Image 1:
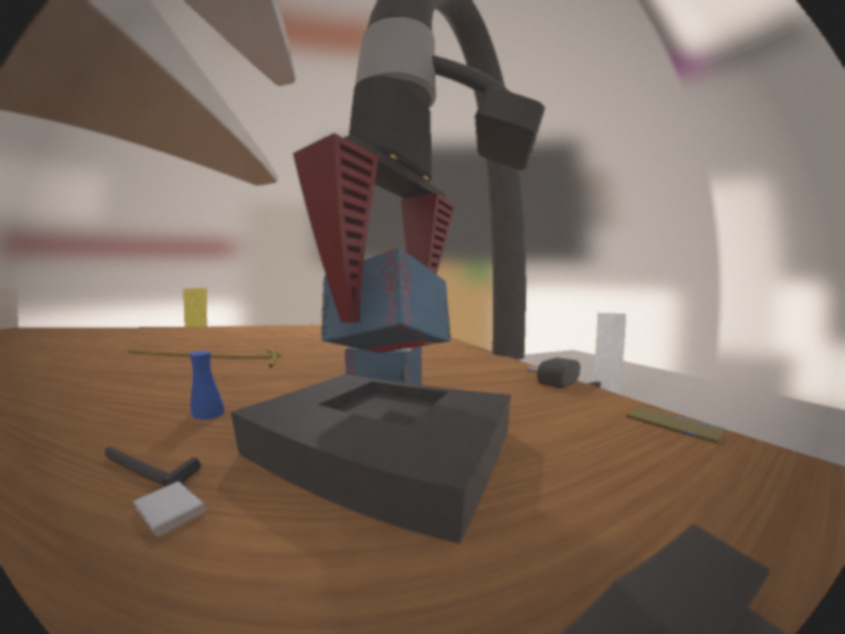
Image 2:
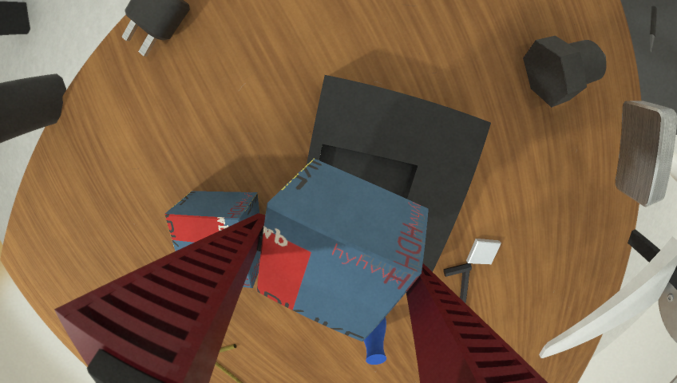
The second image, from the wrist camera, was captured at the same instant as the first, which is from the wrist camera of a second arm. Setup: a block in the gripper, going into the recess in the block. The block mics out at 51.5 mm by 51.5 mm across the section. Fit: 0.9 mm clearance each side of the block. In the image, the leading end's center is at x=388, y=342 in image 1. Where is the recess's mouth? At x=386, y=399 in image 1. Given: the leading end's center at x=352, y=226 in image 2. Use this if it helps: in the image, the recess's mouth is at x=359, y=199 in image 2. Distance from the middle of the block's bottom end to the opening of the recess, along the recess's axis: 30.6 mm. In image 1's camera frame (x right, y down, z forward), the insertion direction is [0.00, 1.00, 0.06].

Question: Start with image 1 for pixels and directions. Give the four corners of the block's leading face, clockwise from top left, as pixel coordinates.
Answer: x=322, y=341, x=401, y=324, x=449, y=341, x=380, y=353
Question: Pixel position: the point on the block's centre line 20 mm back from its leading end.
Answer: x=387, y=306
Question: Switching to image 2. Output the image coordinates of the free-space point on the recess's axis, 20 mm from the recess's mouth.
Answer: x=362, y=216
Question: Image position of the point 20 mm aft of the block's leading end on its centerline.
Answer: x=338, y=255
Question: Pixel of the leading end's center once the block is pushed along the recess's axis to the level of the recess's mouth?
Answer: x=349, y=199
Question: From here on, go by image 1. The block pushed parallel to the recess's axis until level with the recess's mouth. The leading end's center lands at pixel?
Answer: x=389, y=395
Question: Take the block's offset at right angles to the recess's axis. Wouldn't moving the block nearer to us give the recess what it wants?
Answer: Yes
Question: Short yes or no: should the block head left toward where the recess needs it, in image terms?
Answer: Yes
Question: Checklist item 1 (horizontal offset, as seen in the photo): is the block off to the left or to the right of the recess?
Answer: Right
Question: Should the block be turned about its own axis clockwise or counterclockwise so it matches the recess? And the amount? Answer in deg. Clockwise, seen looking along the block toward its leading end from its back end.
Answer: 6° counterclockwise
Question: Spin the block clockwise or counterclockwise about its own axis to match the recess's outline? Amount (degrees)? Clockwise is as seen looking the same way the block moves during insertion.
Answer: 6° counterclockwise
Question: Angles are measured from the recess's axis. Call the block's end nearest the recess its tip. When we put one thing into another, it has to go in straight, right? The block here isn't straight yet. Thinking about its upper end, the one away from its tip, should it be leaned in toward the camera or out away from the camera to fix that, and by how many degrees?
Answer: In toward the camera, 20 degrees.
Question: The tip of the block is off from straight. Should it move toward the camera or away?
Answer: away
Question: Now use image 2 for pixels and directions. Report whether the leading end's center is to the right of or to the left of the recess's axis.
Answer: Left
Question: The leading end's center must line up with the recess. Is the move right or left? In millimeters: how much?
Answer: 6 mm right
